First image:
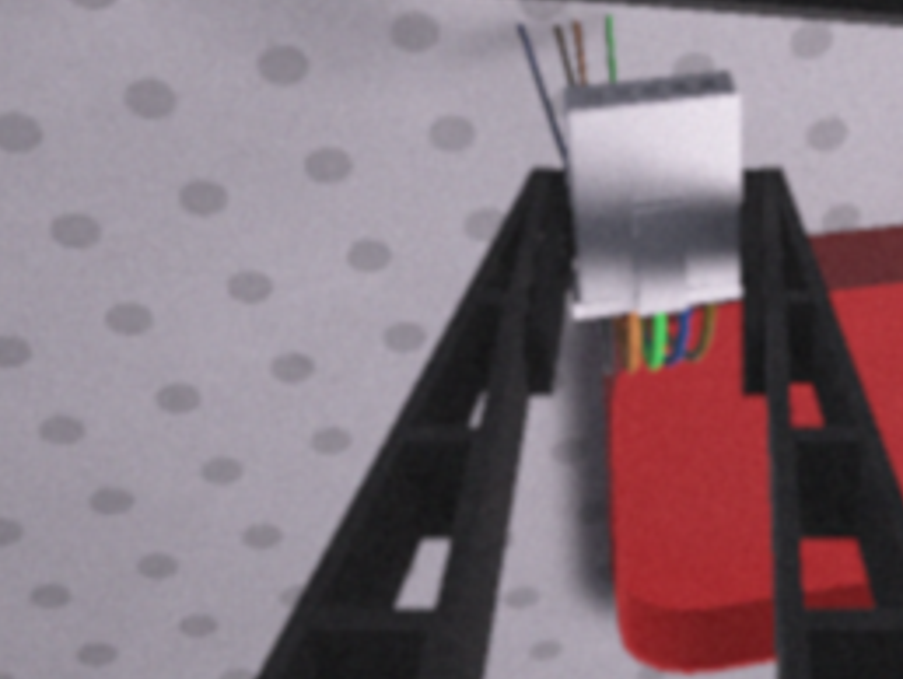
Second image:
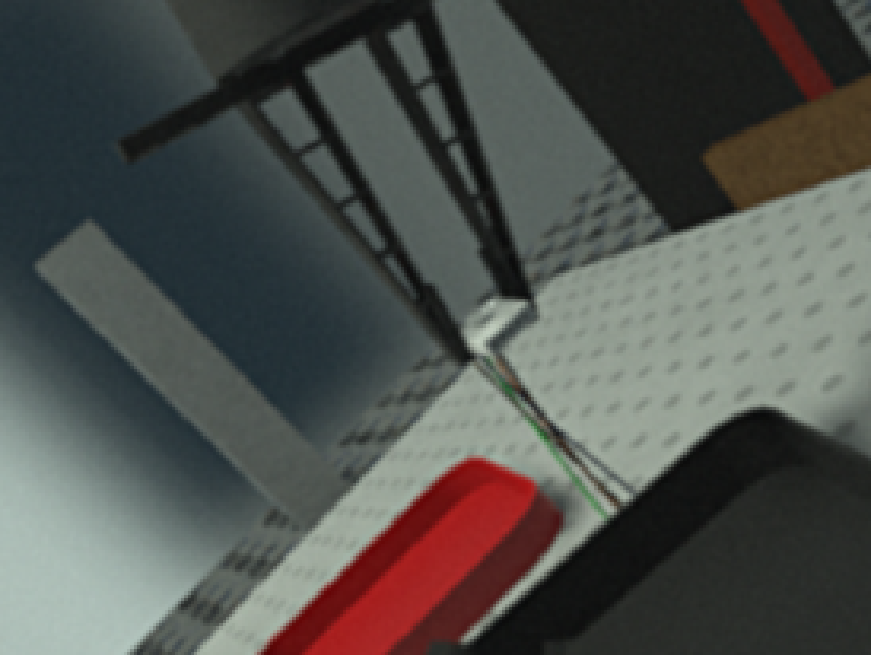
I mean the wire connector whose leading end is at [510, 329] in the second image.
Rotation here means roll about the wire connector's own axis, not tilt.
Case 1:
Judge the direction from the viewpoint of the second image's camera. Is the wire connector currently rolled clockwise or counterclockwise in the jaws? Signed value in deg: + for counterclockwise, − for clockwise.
+11
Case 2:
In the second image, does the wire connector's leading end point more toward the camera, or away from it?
toward
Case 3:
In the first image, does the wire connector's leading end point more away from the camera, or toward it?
toward
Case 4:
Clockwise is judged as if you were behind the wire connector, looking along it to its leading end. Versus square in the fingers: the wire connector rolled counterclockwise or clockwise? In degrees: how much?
11° clockwise
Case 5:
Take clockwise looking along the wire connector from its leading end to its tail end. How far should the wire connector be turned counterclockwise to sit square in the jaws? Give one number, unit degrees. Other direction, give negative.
-11
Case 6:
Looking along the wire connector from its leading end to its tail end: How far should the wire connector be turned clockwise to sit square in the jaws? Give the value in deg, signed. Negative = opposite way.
+11
